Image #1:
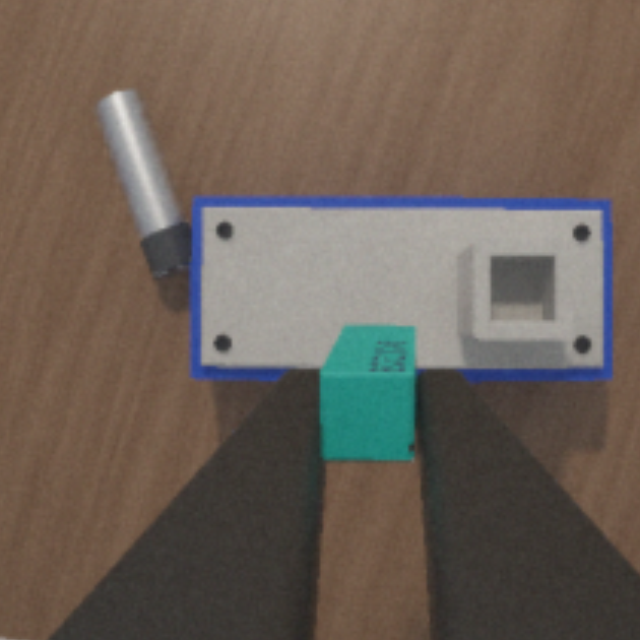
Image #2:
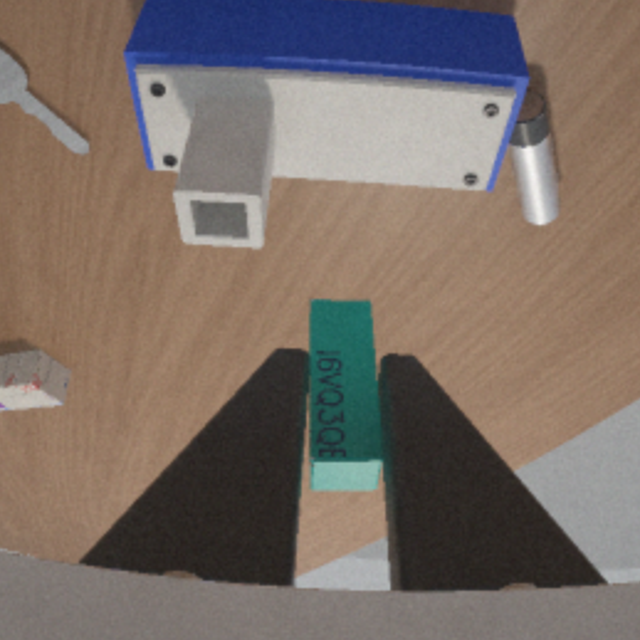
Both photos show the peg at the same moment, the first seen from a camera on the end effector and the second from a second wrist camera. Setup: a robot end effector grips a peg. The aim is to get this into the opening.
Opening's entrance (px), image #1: (523, 288)
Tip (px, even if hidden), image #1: (380, 359)
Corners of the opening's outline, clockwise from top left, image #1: (490, 256), (554, 256), (555, 321), (490, 321)
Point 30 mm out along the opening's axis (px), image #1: (555, 281)
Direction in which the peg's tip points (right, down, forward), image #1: [0.06, -0.08, 1.00]
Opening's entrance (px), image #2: (219, 220)
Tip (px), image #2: (338, 317)
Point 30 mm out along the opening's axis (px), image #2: (200, 334)
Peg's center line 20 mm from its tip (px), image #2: (342, 406)
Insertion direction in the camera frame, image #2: [0.03, -0.81, 0.59]
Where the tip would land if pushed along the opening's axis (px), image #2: (344, 192)
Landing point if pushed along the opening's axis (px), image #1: (378, 352)
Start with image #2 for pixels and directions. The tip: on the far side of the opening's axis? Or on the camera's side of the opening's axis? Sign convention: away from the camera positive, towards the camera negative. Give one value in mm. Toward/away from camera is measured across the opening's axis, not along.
-14.8
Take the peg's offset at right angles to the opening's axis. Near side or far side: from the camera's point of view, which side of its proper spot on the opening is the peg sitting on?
Near side
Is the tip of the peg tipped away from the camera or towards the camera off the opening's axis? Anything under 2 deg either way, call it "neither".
Away
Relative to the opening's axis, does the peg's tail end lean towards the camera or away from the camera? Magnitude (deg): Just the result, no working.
10 deg towards
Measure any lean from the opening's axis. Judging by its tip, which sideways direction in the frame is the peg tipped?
Left
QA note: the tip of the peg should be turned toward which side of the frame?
Right
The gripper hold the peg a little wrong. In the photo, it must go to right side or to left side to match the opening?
Left side
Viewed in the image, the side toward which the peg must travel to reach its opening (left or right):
Left
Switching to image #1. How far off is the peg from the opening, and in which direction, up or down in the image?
12.3 mm down
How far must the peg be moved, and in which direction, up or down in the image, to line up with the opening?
12.3 mm up
